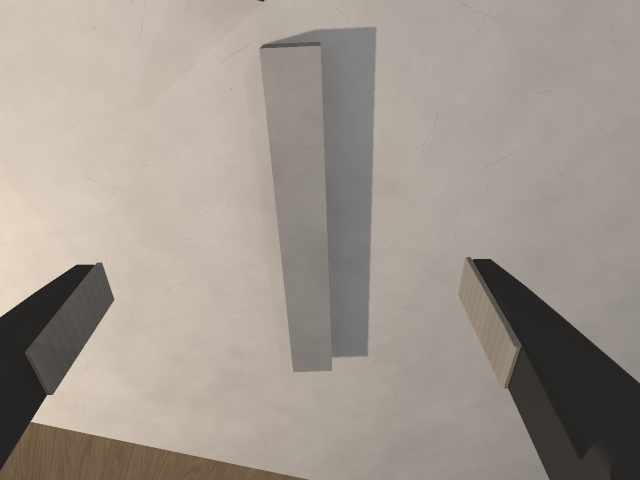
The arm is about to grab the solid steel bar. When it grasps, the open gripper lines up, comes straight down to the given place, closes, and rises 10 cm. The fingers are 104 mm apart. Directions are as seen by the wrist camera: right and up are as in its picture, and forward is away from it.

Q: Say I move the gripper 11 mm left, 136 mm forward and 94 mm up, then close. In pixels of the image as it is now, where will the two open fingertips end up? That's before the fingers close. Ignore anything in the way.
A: [201, 108] and [368, 105]

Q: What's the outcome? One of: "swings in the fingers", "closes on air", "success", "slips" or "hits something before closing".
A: swings in the fingers

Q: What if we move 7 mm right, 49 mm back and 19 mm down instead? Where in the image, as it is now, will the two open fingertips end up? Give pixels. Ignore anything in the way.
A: [5, 416] and [593, 407]

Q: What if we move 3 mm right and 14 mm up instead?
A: [117, 232] and [469, 227]

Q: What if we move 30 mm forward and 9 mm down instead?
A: [150, 298] and [433, 294]

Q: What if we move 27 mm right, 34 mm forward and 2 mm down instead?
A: [227, 277] and [502, 274]
